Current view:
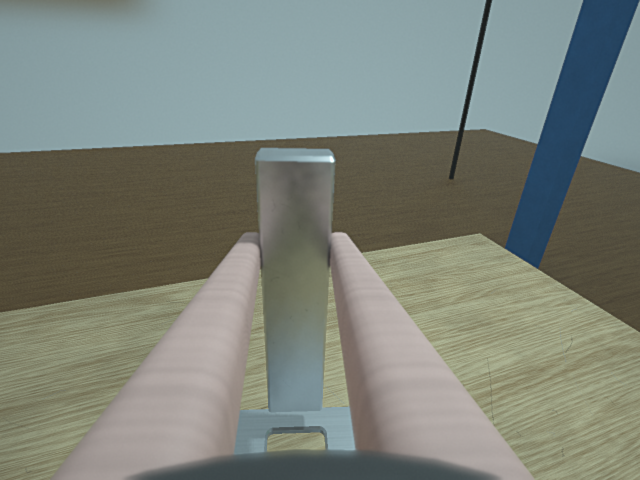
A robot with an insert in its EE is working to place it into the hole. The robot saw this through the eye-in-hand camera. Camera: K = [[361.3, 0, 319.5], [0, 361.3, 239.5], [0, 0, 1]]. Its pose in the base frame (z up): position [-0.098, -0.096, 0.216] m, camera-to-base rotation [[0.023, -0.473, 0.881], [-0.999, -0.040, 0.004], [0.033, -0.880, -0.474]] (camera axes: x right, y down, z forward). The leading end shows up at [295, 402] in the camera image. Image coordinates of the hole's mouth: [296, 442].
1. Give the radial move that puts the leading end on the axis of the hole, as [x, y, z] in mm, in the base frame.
[-7.8, -1.0, 0.0]

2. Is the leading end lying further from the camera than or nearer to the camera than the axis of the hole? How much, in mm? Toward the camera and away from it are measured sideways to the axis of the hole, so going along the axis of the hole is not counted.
further, 7.9 mm

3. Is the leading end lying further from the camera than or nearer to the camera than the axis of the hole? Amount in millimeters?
further, 7.9 mm

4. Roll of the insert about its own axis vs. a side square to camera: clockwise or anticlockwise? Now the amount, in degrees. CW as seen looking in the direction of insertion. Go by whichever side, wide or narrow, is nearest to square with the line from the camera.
0°

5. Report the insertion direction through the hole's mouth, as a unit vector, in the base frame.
[0.00, 0.00, -1.00]

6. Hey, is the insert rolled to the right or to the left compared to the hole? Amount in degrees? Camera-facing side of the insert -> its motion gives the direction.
0°
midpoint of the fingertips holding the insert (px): [295, 242]
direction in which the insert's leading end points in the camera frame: [-0.03, 0.88, 0.47]
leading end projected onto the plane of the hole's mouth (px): [295, 426]
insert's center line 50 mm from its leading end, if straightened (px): [295, 315]
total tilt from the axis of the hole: 0°
